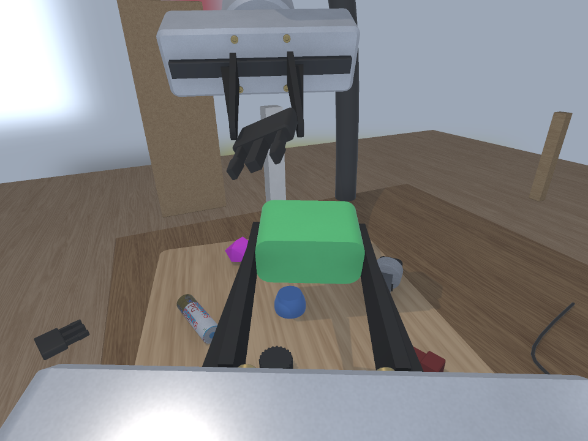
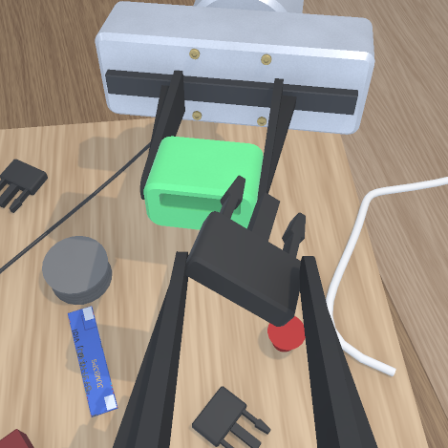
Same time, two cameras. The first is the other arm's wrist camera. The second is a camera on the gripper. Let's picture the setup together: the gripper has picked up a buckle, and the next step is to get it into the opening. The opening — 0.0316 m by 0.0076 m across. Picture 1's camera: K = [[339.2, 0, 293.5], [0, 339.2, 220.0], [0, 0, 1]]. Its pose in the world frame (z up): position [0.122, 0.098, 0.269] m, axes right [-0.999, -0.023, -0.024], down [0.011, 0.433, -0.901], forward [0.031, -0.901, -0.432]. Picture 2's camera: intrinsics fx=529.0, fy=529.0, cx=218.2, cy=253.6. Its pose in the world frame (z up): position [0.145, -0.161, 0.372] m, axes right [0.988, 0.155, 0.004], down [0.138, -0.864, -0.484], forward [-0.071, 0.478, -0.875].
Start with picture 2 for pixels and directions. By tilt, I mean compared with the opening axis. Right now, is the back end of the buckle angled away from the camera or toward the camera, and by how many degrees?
Toward the camera, 5 degrees
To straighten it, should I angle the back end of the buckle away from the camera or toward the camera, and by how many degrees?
Away from the camera, 5 degrees
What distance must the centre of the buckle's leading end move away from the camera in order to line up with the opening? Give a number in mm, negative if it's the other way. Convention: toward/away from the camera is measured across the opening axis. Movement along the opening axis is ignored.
19.9
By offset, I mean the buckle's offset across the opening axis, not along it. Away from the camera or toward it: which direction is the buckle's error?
Toward the camera.
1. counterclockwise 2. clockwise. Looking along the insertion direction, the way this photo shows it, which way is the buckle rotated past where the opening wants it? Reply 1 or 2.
2
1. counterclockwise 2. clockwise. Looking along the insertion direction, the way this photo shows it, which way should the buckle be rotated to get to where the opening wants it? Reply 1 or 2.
1
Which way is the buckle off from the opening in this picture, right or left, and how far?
Right, 23.9 mm
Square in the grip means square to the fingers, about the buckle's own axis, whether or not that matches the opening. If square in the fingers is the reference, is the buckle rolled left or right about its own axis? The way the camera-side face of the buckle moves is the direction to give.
Right
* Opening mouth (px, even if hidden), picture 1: [307, 211]
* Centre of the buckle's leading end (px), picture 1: [252, 166]
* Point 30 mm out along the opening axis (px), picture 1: [306, 179]
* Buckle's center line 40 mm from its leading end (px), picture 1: [268, 127]
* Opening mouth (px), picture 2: [199, 204]
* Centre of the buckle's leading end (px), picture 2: [268, 201]
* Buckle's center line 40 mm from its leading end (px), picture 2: [241, 285]
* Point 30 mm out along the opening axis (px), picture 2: [184, 264]
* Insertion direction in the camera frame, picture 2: [0.15, -0.75, 0.64]
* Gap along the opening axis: 12.0 mm
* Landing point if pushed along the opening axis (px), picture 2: [271, 177]
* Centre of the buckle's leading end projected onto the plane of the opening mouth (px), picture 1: [249, 179]
